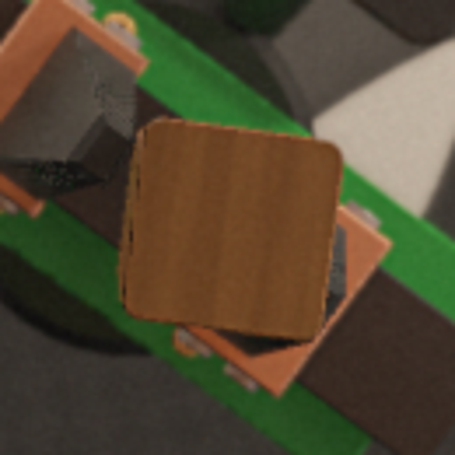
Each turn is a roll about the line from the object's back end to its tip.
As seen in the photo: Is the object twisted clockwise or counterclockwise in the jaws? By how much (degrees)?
counterclockwise, 29°
